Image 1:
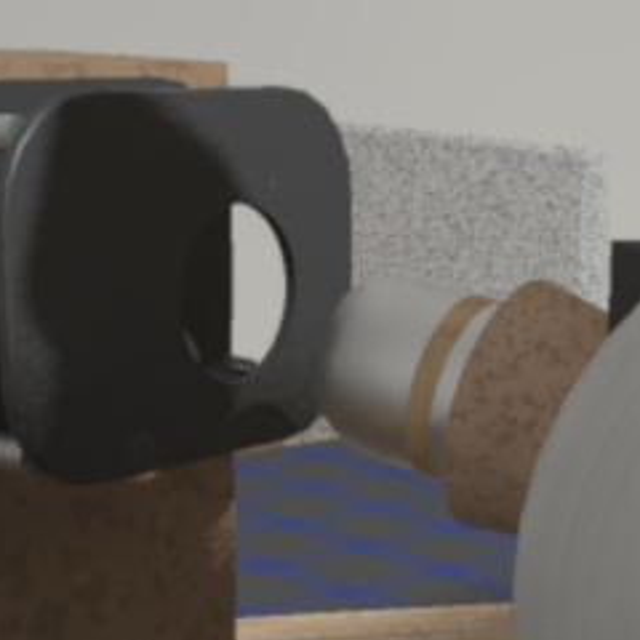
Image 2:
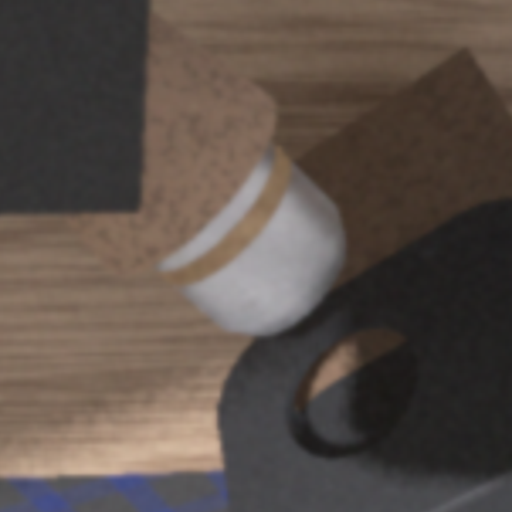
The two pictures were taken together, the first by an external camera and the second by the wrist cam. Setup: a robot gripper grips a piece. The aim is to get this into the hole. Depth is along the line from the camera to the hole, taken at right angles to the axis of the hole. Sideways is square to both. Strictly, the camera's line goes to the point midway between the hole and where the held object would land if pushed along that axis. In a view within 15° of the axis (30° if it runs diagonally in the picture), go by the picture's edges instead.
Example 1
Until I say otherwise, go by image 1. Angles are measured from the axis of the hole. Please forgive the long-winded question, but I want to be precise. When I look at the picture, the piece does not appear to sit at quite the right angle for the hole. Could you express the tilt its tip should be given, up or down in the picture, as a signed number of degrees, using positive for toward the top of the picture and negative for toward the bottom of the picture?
-10°
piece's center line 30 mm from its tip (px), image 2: (160, 157)
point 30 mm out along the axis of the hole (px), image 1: (406, 315)
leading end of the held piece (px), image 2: (292, 279)
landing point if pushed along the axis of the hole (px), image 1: (219, 332)
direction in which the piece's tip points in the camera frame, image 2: [0.73, 0.62, 0.29]
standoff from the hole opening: 25.0 mm
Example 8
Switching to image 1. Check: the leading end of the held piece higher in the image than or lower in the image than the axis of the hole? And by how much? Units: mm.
lower, 5.9 mm
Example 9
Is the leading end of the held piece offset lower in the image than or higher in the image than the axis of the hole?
lower
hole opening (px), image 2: (349, 389)
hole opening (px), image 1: (240, 294)
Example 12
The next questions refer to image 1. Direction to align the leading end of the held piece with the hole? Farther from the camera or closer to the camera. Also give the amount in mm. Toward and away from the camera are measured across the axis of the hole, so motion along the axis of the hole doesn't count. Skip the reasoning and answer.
farther, 3.7 mm
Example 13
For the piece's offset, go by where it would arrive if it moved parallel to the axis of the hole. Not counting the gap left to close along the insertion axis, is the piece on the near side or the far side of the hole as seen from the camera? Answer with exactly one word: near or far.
near
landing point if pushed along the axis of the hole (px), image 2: (366, 354)
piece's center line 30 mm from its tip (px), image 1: (543, 416)
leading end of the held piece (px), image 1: (357, 351)
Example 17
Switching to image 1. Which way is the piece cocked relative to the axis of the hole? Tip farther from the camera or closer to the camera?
closer
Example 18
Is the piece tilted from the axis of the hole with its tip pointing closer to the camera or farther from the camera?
closer
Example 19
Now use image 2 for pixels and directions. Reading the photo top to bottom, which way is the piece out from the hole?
Toward the top
